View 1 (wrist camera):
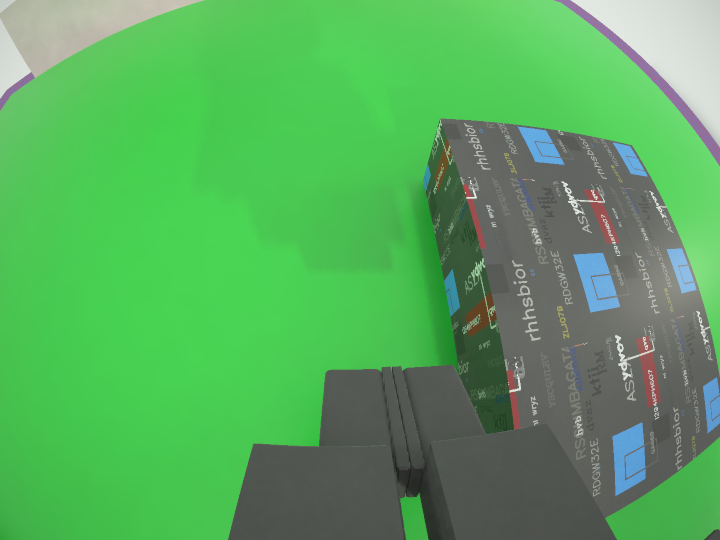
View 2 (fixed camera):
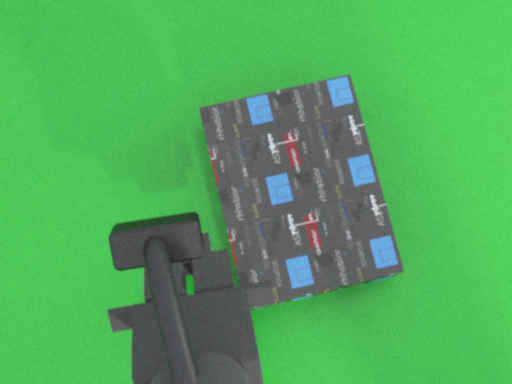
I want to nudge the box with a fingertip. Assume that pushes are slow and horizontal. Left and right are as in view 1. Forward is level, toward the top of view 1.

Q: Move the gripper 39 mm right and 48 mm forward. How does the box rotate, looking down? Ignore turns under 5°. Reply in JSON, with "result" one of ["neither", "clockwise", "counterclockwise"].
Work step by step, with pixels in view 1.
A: The push goes from [390, 382] to [500, 226].
In view 1, it goes mostly up.
The center of mass is at [593, 302]. Projected to the push's height, it's at [612, 291].
The push's line passes left of the center of mass.
Pushing up, left of the center of mass, turns it clockwise.
Answer: {"result": "clockwise"}
